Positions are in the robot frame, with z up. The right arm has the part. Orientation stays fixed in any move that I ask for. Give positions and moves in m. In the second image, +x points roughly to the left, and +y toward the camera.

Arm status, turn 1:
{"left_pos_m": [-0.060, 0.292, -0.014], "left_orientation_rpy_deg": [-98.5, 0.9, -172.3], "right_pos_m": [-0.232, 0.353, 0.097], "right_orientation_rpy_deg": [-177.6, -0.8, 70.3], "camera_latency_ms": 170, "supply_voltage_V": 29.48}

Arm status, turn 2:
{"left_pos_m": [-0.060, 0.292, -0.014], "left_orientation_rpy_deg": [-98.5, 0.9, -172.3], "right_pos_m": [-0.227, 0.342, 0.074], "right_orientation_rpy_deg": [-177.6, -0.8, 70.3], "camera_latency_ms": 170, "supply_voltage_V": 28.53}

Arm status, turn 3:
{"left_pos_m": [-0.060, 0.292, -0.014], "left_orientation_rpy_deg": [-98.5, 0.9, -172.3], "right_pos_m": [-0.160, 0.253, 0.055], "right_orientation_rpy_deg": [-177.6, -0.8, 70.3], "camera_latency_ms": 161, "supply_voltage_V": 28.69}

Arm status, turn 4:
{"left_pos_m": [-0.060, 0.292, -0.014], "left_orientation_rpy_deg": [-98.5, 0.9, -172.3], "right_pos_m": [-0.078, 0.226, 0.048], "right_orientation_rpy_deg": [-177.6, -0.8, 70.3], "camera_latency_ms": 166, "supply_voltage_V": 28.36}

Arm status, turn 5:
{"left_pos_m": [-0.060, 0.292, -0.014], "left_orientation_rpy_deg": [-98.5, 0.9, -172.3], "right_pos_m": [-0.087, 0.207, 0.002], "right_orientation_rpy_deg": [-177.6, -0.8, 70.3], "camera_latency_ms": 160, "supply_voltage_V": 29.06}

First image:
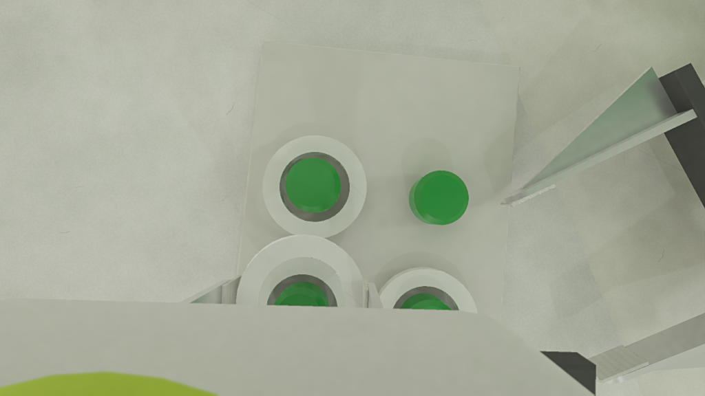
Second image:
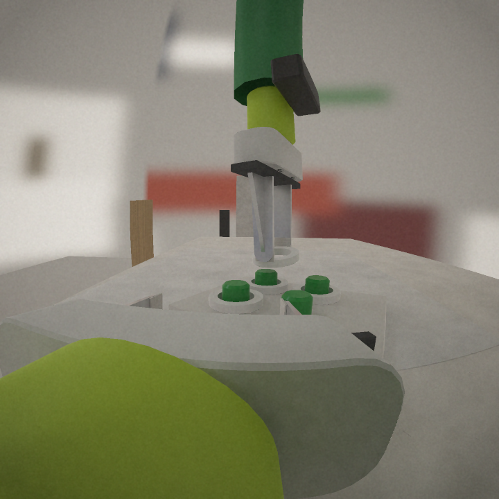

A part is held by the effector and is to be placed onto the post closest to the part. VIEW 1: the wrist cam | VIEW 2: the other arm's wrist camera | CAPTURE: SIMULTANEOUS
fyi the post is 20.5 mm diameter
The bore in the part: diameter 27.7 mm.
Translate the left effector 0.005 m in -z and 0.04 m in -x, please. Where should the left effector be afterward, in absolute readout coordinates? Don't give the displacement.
[-0.100, 0.292, -0.019]
